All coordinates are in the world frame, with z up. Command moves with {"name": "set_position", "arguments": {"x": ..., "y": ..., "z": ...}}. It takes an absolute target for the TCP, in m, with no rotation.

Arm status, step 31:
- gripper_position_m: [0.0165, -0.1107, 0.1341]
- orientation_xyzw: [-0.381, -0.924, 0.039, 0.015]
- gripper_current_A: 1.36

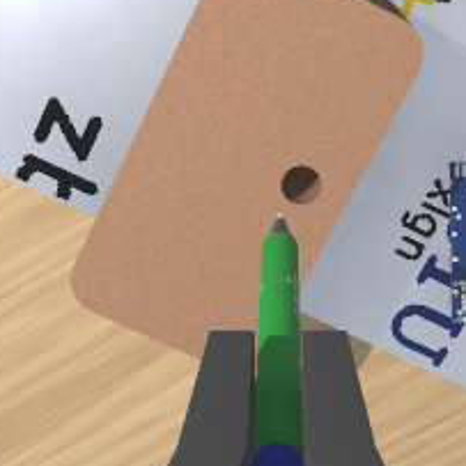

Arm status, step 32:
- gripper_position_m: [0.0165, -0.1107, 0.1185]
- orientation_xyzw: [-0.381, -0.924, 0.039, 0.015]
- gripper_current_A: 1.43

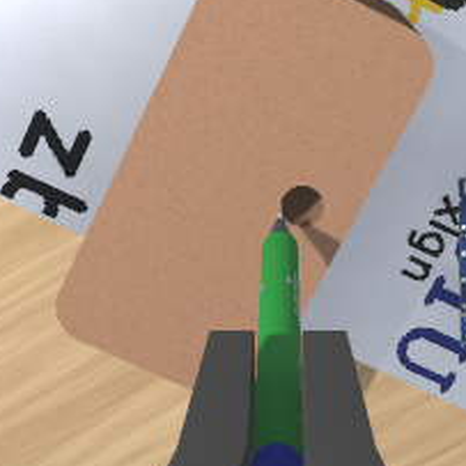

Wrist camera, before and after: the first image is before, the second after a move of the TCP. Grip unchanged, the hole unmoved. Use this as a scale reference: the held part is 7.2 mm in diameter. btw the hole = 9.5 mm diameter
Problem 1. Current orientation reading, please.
[-0.381, -0.924, 0.039, 0.015]

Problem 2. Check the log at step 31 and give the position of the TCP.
[0.0165, -0.1107, 0.1341]
